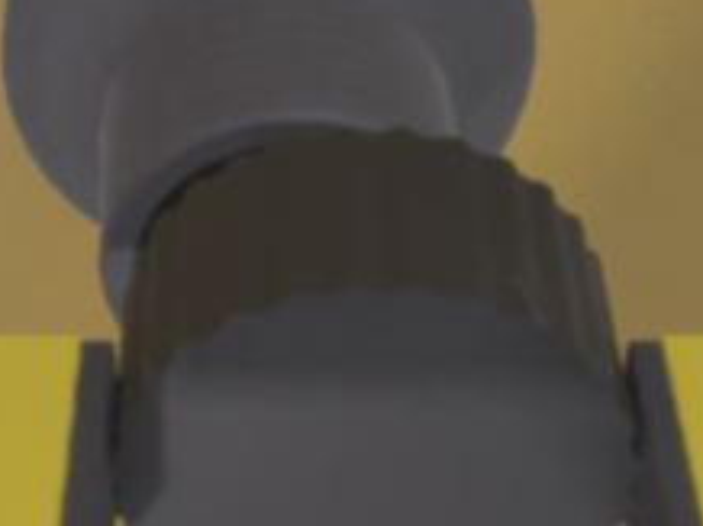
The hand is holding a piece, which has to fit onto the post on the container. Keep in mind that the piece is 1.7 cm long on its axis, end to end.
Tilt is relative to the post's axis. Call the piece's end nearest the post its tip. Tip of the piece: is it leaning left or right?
Right.
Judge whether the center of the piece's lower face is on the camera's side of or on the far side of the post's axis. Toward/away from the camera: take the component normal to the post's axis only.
camera's side
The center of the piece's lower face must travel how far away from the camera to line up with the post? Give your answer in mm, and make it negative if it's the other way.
1.5
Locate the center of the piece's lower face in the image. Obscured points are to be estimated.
(364, 318)
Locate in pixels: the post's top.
(289, 267)
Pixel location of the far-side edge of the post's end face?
(306, 398)
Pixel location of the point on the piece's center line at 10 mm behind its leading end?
(370, 416)
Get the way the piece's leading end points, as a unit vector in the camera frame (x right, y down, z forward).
[0.00, -0.54, 0.84]
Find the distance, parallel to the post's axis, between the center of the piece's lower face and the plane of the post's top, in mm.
8.3 mm
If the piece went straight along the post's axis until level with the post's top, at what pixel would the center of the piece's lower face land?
(354, 245)
